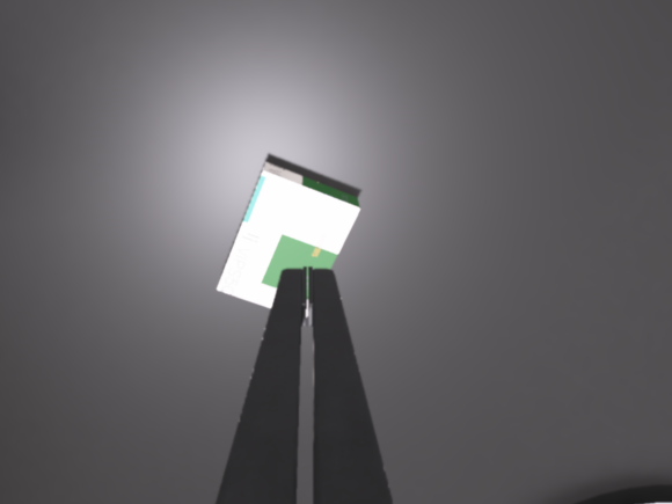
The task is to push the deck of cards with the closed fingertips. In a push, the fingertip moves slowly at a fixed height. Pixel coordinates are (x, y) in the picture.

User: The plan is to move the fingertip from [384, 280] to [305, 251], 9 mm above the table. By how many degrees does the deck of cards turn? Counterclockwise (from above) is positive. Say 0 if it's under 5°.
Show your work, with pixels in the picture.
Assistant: In the picture, it goes mostly left.
The center of mass is at [286, 244].
The push's line passes through the center of mass.
Pushing left, through the center of mass, slides it with almost no turn.
Answer: 0
